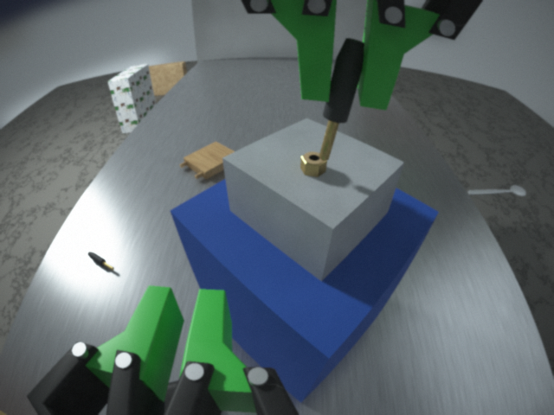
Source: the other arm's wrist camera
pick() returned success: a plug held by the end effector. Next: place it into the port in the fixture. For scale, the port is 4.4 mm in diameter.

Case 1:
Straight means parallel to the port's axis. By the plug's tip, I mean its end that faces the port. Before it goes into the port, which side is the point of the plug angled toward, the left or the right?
It's angled toward the left.
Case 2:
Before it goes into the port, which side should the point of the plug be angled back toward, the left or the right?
It should be angled back toward the right.
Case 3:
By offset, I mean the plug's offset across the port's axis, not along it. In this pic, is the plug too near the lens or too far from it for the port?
Too near
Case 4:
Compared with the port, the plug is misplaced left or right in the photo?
Right
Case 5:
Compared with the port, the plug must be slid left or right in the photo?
Left
